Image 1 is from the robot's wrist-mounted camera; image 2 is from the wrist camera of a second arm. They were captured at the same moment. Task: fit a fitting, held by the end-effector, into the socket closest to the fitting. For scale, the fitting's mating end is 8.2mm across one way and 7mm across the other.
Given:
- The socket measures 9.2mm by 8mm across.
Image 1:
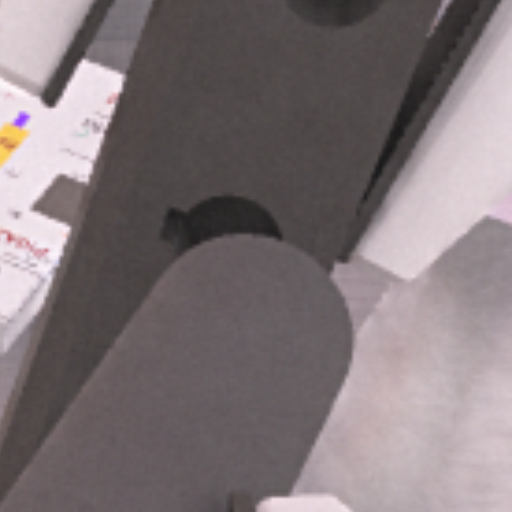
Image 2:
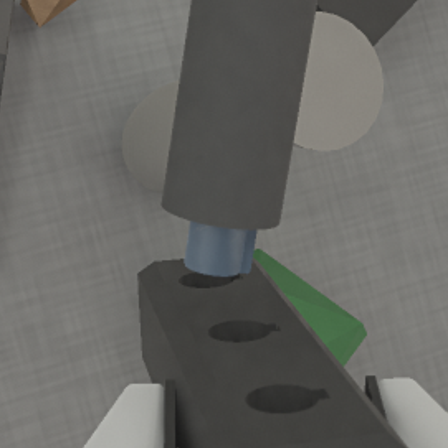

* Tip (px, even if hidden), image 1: [268, 303]
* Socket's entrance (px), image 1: [228, 244]
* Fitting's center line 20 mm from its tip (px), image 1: [207, 406]
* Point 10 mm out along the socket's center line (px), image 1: [224, 300]
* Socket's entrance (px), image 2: [239, 330]
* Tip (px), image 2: [211, 268]
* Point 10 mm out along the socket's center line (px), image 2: [236, 254]
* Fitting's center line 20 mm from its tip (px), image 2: [237, 108]
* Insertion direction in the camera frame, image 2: [0.04, 0.96, 0.26]
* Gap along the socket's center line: 8.7 mm
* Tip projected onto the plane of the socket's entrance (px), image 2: [214, 334]
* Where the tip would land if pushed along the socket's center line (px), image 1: [270, 254]

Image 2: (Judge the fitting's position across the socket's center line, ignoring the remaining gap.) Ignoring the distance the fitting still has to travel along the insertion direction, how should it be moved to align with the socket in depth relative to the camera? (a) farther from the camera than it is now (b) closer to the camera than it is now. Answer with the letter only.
a

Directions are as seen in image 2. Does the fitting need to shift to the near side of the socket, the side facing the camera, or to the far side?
far

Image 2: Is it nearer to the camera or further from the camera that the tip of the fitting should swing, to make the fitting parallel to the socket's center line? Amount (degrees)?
1.8° further

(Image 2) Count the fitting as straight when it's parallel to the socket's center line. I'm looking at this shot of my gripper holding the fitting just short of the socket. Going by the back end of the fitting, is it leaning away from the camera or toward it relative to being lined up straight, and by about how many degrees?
Away from the camera, 1.8°

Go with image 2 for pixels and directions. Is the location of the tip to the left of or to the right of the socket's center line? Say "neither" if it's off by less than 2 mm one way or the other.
Left

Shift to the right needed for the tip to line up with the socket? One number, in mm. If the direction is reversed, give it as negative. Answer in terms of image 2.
3.1

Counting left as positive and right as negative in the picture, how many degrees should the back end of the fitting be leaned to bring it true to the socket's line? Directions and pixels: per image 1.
-10.6°
